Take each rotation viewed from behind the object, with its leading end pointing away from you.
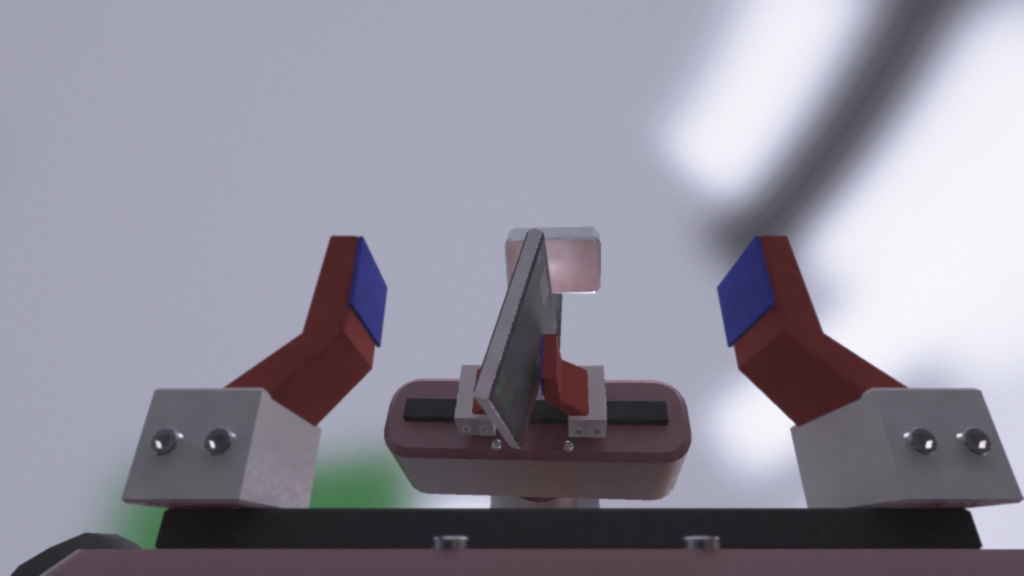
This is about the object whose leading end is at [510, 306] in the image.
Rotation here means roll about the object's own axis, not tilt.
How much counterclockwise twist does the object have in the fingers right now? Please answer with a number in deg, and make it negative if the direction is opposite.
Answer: 15
